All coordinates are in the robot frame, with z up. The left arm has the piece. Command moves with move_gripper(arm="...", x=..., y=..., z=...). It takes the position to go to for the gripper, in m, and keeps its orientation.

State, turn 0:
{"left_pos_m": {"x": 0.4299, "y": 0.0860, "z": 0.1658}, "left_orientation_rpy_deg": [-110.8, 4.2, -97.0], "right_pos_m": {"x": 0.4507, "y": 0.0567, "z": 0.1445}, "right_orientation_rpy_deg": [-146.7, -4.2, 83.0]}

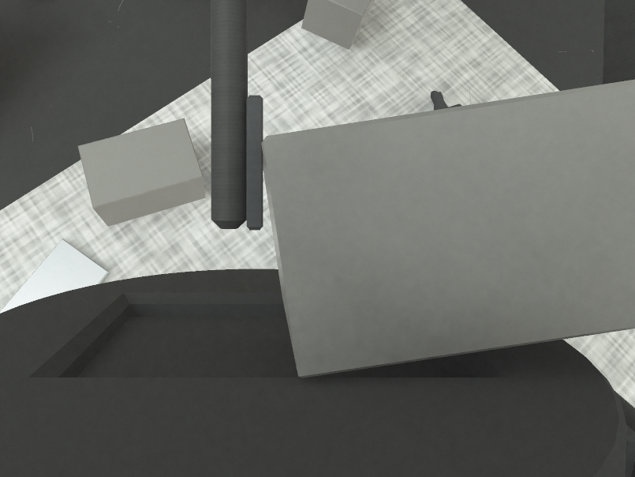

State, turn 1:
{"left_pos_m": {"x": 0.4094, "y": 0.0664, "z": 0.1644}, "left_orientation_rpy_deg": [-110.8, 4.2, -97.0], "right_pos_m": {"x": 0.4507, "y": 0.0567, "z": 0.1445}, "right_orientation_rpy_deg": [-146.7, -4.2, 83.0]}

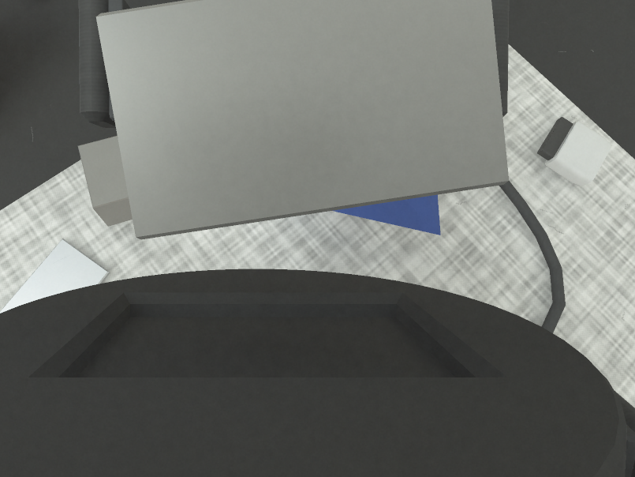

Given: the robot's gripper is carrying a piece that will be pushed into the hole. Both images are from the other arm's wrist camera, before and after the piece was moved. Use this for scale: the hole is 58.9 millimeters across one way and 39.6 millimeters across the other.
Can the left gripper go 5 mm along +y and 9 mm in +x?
move_gripper(arm="left", x=0.4184, y=0.0714, z=0.1644)
